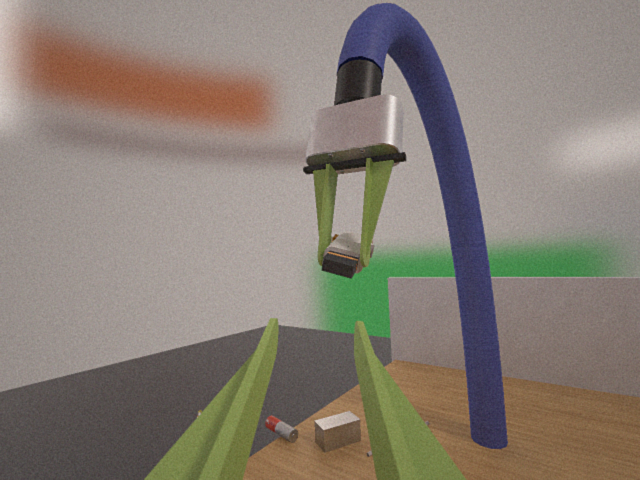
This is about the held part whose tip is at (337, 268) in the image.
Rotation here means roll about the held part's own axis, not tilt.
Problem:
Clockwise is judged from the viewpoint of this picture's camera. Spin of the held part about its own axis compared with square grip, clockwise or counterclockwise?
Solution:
clockwise
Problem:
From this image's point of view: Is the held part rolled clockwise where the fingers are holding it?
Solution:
yes
